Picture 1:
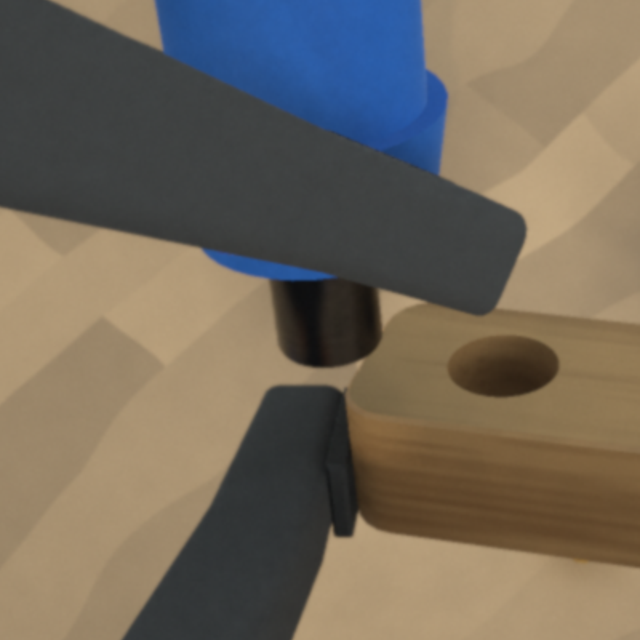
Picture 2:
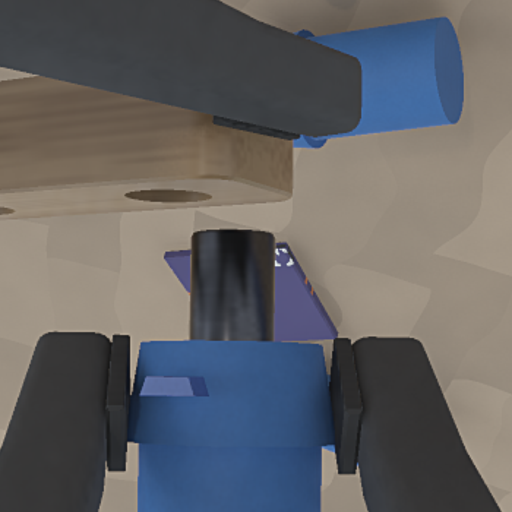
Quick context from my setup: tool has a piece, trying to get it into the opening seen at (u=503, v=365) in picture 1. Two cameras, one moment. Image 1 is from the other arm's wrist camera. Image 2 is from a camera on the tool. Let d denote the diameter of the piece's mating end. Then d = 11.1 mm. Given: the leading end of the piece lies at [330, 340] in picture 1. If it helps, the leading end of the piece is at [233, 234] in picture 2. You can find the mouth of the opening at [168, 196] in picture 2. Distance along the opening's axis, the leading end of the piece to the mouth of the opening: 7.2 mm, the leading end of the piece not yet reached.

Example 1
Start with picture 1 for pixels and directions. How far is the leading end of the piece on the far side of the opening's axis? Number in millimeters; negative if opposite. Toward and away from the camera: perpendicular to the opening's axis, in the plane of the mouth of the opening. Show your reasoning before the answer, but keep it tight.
Picture 1: tip at [330, 340], opening at [503, 365]
Picture 2: tip at [233, 234], opening at [168, 196]
Let g be the gap along the axis, d the offset away from picture 1's camera, and s the offset to the right in picture 1
s ≈ -18.5 mm
In picture 1 it looks 3.3 mm out along the axis: 0.83 g + 0.55 d + 0.04 s = 3.3
In picture 2 it looks 8.6 mm across the axis (right is positive): 0.79 d - 0.61 s = 8.6
Solving: g = 7.1 mm, d = -3.4 mm
Answer: -3.4

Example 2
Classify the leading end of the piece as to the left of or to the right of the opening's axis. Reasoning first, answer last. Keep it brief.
Tip at [330, 340], opening at [503, 365]
Gap along the axis ≈ 7.2 mm
Pushed straight in, it lands at [337, 396]
Its miss has a component of 167.9 px to the left
Scale that way ≈ 9.06 px/mm
Offset = 167.9 / 9.06 = 18.5 mm
Answer: Left

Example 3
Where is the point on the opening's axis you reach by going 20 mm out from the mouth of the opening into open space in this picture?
[497, 206]

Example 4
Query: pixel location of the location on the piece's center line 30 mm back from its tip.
[299, 74]

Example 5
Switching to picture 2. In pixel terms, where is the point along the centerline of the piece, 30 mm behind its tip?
[229, 463]

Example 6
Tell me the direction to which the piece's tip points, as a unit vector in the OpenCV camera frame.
[0.01, -1.00, 0.03]

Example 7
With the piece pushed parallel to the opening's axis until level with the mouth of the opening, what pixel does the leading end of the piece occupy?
[234, 179]
